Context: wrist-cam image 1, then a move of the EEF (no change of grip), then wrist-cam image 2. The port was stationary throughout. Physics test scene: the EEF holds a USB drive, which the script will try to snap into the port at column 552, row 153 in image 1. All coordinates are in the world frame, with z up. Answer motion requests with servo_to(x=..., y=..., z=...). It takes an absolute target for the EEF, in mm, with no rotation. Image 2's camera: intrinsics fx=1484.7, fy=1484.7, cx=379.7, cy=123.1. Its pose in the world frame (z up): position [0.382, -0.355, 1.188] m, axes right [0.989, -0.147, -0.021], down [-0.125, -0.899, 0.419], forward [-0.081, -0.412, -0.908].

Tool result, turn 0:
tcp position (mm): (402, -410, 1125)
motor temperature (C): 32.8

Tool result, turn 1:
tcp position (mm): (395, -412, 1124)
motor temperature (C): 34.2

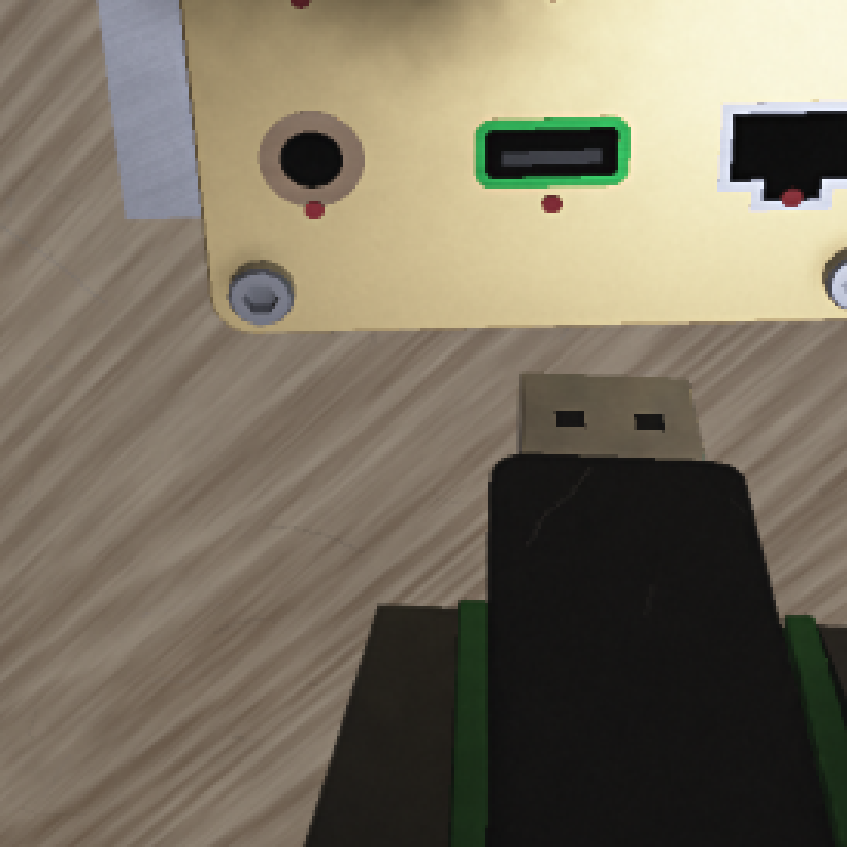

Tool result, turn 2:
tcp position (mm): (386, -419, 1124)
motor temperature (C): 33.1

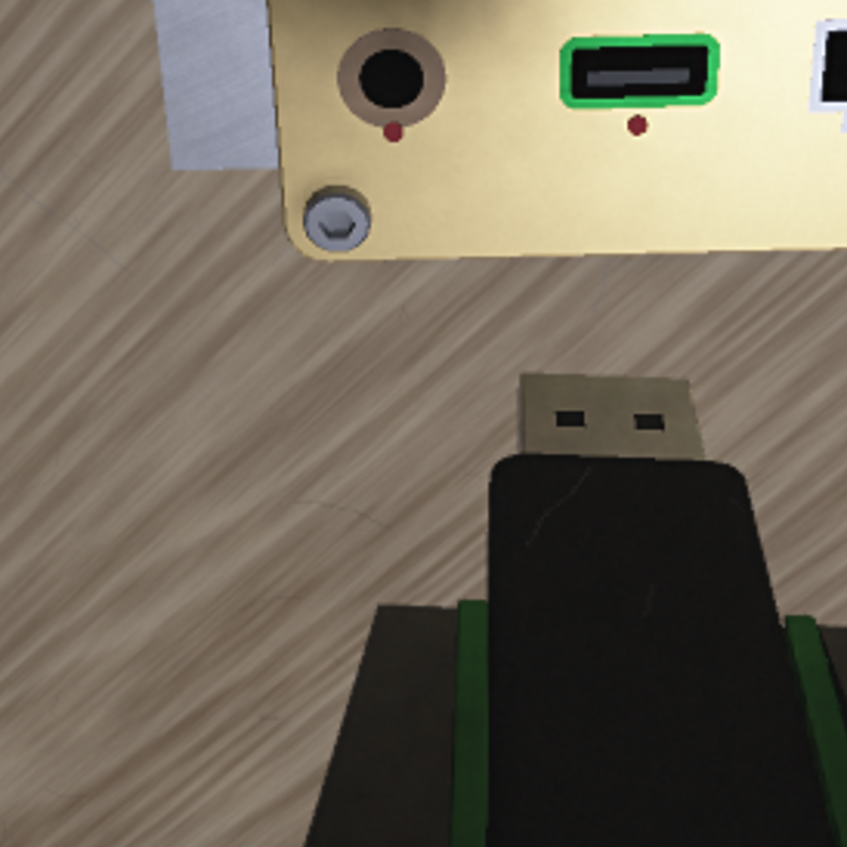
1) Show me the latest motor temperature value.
33.1 C

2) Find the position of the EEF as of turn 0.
(402, -410, 1125)

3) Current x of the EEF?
386
